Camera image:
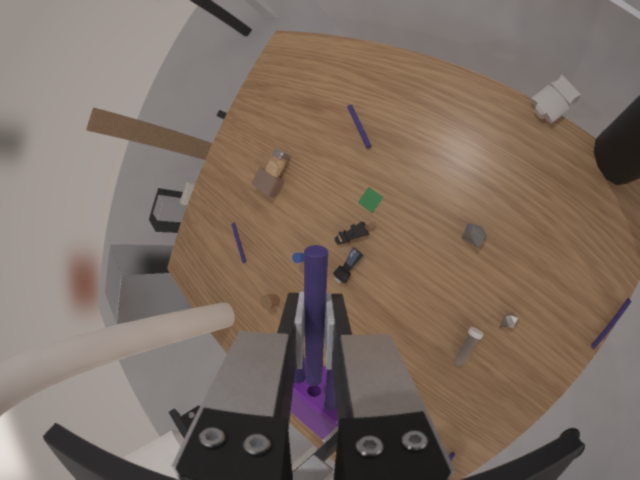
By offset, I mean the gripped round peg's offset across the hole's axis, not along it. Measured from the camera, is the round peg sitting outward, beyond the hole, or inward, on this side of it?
Inward
